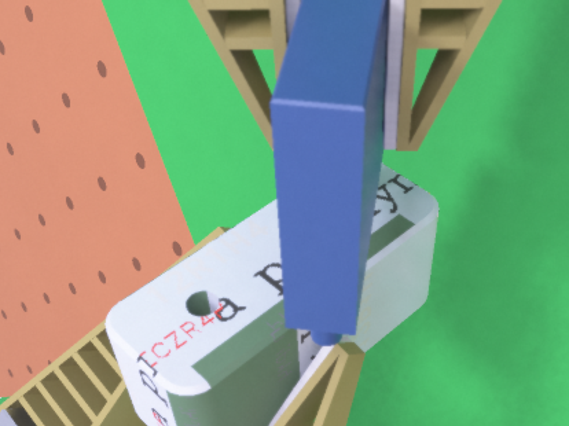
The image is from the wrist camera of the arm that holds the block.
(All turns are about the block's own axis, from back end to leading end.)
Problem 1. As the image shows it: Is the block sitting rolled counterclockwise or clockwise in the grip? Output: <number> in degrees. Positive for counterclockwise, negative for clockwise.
-7

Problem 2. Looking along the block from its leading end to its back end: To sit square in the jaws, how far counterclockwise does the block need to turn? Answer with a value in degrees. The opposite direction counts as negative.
-7

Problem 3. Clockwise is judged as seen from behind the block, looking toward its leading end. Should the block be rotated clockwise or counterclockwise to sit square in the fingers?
Counterclockwise

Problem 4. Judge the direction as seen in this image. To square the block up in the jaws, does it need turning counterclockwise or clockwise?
Counterclockwise
